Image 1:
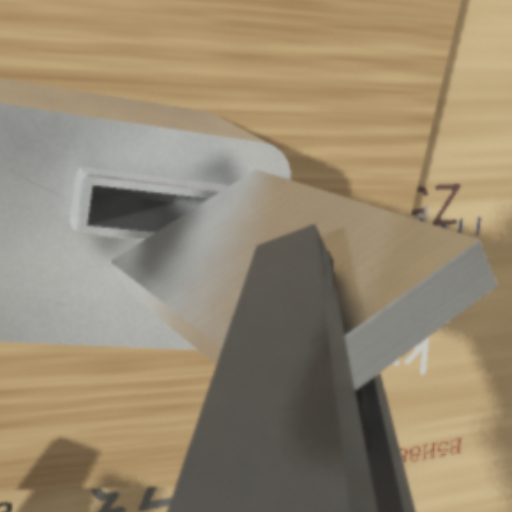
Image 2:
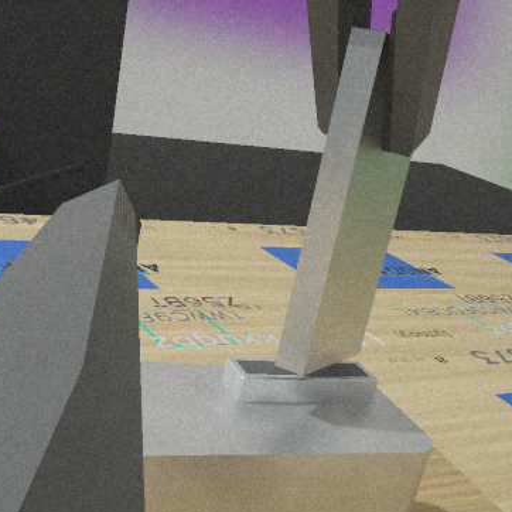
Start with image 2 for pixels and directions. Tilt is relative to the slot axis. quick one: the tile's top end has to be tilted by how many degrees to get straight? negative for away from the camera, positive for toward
+6°
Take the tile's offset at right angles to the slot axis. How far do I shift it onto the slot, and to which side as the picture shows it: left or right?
3.0 mm to the left
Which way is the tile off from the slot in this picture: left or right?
right
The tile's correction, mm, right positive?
-3.0 mm
